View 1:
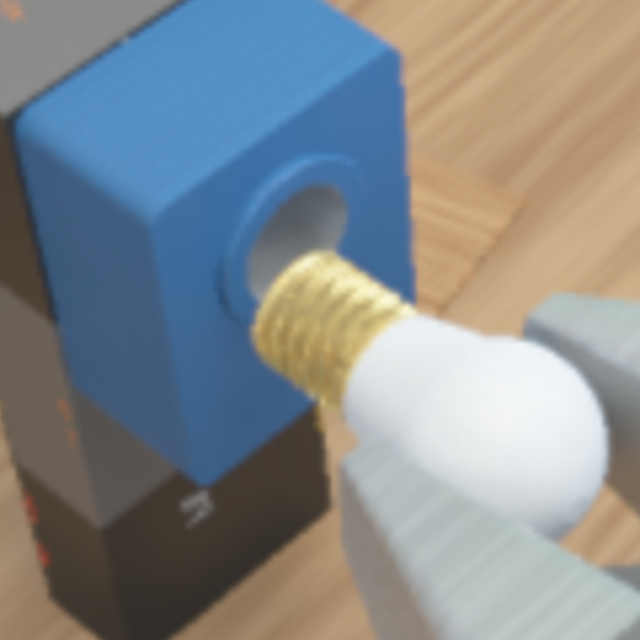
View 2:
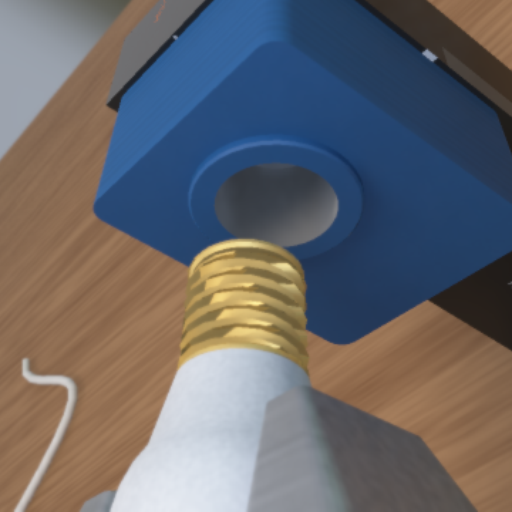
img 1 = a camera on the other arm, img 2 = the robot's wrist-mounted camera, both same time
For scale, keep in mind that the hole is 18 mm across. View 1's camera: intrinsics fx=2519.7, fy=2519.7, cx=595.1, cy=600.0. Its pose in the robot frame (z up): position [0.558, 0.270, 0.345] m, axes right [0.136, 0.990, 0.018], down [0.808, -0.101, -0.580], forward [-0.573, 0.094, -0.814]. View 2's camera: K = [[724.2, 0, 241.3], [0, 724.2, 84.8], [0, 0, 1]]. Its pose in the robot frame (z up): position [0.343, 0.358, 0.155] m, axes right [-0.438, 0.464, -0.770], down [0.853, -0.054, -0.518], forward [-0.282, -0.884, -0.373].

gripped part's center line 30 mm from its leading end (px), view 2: (238, 498)
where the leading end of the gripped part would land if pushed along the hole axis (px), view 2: (248, 233)
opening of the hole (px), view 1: (297, 243)
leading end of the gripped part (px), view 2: (246, 273)

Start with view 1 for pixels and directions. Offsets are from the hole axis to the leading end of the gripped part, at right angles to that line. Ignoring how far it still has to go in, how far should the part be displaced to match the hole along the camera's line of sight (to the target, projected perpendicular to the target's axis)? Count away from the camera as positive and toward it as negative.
+3 mm

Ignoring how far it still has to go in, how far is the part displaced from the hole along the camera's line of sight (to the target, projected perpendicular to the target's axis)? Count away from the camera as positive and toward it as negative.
-3 mm
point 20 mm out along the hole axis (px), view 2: (276, 328)
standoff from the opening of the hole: 7 mm
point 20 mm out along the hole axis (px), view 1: (406, 322)
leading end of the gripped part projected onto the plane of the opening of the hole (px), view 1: (258, 276)
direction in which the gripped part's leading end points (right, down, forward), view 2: [0.04, -0.62, 0.78]
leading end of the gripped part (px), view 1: (297, 305)

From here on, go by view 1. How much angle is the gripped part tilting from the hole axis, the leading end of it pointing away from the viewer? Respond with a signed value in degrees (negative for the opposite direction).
0
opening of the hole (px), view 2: (275, 207)

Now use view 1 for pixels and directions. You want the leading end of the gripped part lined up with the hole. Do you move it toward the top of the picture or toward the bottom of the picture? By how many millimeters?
up, 6 mm

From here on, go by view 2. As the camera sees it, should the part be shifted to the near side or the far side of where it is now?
the near side

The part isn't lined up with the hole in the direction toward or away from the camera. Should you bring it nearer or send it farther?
Nearer
